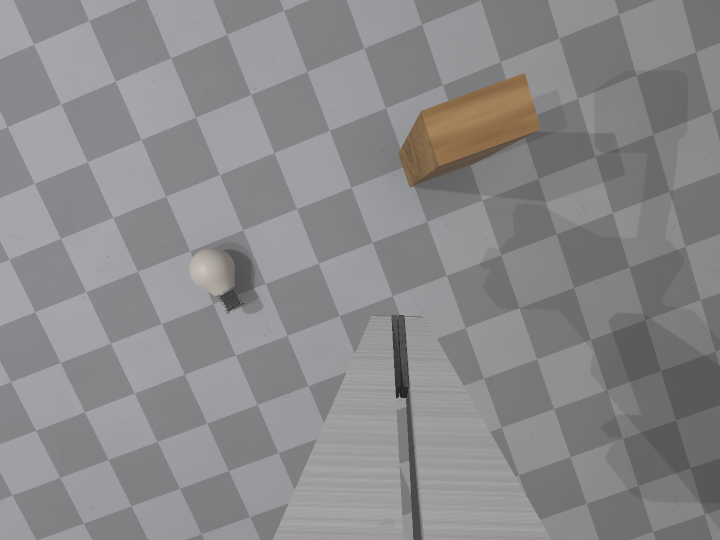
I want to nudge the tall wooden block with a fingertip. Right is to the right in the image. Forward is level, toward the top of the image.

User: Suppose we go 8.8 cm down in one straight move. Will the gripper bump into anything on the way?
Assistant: No
